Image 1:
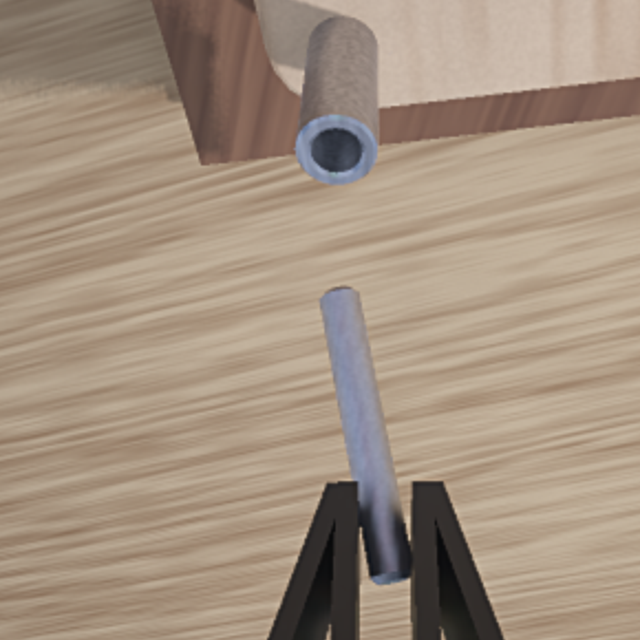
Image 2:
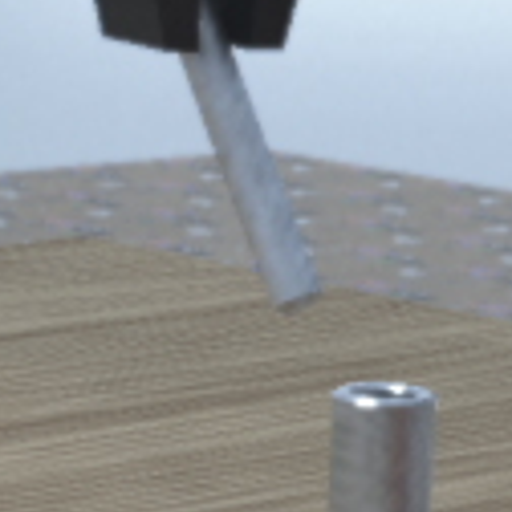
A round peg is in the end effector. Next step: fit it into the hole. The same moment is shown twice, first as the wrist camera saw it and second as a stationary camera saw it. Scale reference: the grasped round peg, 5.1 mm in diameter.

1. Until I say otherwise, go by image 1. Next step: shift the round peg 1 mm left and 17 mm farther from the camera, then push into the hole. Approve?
Not yet. That move goes the wrong way. Tilt the round peg's rear end 13 degrees left and 26 degrees closer to the camera, pivoting on its tip. Shift the round peg 1 mm left and 17 mm closer to the camera. Then slide it straight in.
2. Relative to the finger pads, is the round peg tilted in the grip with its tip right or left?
left
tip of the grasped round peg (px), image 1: (338, 292)
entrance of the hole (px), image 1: (336, 152)
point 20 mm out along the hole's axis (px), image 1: (329, 261)
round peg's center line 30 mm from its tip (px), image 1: (385, 537)
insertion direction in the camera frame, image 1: [-0.01, -0.64, 0.76]
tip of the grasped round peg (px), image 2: (300, 308)
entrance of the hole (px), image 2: (384, 391)
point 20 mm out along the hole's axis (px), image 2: (394, 174)
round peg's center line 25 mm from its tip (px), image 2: (211, 67)
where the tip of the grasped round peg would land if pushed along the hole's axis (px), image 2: (297, 358)
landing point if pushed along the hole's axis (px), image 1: (339, 267)
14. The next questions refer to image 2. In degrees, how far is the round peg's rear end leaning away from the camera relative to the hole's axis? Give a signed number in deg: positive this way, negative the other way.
19
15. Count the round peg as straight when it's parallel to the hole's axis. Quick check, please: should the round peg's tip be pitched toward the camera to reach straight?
No
